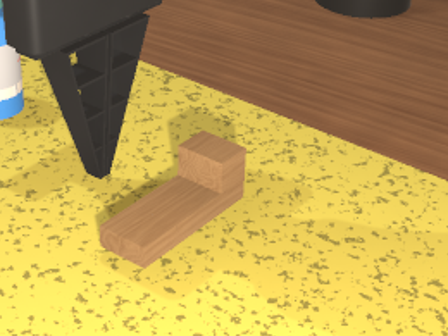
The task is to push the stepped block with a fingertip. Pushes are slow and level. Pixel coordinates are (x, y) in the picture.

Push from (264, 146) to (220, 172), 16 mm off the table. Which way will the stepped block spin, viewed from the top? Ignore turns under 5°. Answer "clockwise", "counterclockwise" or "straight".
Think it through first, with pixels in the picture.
In the picture, it goes mostly left.
The center of mass is at (185, 197). Projected to the push's height, it's at (185, 192).
The push's line passes through the center of mass.
Pushing left, through the center of mass, slides it with almost no turn.
Answer: straight
